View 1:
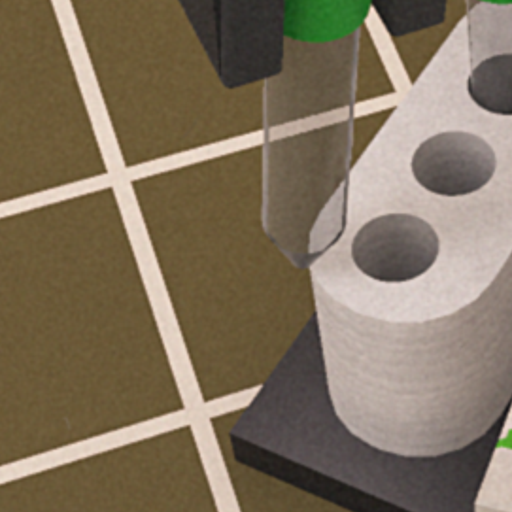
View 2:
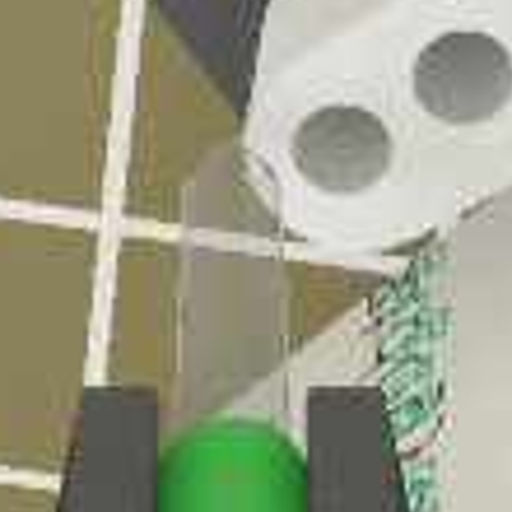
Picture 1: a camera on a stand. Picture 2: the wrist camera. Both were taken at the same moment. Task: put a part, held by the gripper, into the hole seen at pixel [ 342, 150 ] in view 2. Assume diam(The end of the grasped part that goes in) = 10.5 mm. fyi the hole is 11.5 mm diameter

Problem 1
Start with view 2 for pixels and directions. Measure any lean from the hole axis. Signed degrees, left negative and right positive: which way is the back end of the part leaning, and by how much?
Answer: +5°
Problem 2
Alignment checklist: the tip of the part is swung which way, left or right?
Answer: left
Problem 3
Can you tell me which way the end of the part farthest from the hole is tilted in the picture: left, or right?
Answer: Right
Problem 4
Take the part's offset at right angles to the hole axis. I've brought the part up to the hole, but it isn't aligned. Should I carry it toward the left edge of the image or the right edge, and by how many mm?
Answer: The right edge, 12.2 mm
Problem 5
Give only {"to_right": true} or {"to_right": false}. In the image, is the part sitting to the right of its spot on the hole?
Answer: {"to_right": false}
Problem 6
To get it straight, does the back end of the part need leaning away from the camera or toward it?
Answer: Toward the camera
